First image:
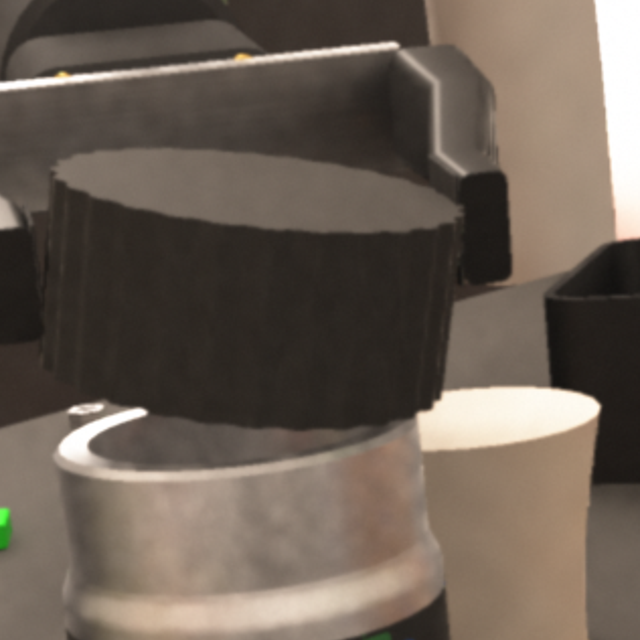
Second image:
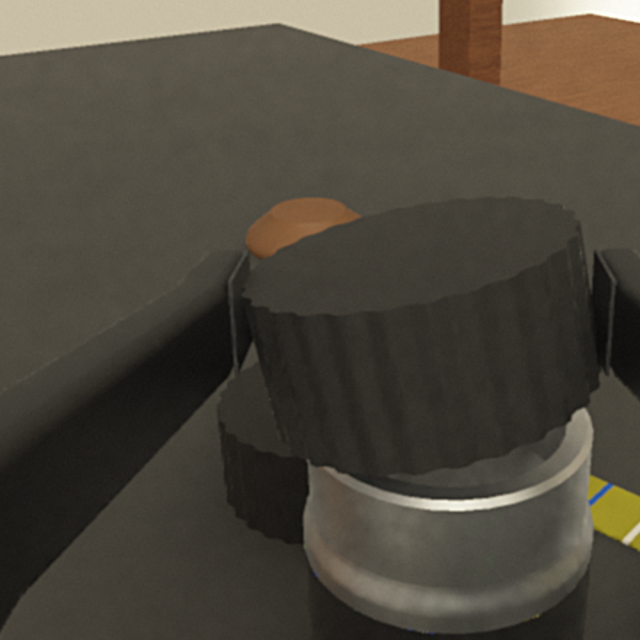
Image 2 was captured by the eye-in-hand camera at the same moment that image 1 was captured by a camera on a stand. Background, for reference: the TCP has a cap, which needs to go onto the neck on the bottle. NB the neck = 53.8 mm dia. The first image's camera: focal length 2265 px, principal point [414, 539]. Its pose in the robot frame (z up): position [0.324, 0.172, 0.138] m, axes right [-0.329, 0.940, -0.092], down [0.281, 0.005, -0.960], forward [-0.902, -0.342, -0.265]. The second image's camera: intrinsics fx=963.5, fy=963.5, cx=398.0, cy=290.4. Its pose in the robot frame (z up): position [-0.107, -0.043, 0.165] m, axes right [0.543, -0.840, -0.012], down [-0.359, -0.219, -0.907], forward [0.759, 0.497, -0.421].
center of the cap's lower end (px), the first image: [242, 372]
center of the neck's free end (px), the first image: [236, 427]
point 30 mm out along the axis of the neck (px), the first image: [212, 224]
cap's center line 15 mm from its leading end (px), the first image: [251, 272]
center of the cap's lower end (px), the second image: [437, 389]
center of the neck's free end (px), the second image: [448, 416]
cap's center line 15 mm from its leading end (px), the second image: [421, 314]
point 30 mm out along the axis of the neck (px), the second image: [450, 270]
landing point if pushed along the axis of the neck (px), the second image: [436, 424]
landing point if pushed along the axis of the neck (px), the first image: [248, 421]
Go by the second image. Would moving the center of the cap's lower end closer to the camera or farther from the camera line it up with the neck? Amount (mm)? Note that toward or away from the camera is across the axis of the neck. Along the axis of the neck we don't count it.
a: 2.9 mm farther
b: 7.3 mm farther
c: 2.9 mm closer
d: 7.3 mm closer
a
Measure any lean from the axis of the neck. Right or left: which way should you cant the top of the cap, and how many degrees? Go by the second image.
Right, 11 degrees
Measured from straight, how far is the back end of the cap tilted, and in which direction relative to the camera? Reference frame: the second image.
5°, away from the camera
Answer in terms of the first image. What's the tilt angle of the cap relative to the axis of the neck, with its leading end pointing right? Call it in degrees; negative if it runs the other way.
-11
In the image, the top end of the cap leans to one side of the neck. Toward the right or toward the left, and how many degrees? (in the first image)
Toward the right, 11°
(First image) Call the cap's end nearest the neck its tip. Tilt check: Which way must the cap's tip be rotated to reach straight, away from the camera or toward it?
The tip must be rotated 4° toward the camera.
